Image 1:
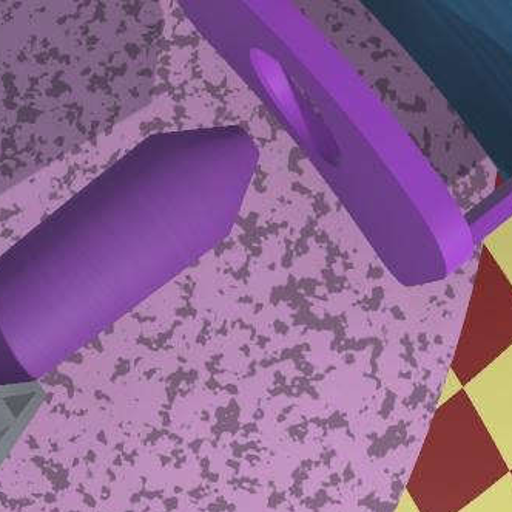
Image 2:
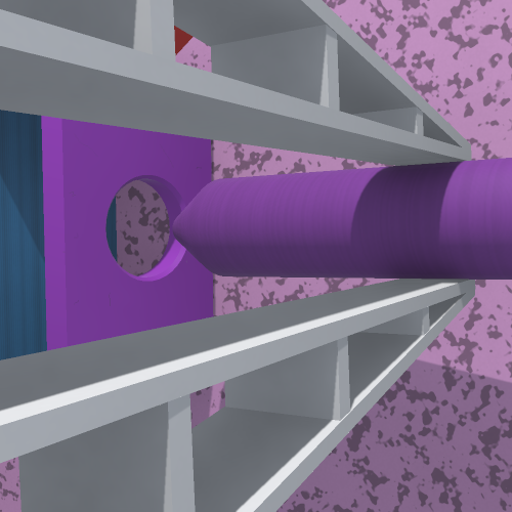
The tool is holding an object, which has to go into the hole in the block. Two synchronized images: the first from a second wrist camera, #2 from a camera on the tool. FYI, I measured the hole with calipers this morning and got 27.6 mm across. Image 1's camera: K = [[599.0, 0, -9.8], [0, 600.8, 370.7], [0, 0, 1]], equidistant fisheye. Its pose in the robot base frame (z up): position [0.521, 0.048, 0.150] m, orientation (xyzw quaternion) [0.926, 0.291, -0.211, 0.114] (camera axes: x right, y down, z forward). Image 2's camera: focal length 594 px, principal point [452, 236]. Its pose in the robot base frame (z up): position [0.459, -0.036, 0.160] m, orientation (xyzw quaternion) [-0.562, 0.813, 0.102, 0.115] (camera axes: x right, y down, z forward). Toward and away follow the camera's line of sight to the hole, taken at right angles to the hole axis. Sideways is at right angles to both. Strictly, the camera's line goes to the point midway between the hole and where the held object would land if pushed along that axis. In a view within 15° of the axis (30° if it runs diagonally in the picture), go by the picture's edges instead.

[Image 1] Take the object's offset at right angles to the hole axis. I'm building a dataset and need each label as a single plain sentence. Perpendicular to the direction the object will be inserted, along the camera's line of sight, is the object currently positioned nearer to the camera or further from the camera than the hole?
It is positioned nearer to the camera.

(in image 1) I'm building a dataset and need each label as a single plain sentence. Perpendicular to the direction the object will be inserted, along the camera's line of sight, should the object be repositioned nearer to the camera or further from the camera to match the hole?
It should be repositioned further from the camera.

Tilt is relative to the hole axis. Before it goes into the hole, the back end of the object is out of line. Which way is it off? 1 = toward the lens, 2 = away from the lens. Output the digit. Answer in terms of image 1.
1

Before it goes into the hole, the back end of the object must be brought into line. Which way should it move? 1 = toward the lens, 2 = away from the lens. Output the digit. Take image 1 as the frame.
2

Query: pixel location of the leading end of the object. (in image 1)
[247, 140]

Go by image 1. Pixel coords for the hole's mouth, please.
[295, 107]

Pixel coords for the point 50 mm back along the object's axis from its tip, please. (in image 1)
[58, 287]

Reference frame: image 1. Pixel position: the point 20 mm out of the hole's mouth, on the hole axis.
[221, 162]

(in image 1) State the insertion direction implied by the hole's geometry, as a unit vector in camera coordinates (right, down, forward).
[0.73, -0.54, -0.43]

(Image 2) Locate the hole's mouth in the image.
[151, 228]

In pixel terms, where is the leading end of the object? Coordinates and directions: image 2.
[184, 228]

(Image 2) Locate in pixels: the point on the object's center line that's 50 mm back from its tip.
[341, 224]

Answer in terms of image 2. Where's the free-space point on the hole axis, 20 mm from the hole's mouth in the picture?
[210, 228]

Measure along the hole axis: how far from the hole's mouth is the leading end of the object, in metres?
0.013 m

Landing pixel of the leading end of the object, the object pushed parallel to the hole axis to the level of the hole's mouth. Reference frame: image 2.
[146, 228]

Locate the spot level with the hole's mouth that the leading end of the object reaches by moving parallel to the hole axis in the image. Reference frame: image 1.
[295, 104]

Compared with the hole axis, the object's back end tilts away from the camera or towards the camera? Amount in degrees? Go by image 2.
towards, 5 degrees
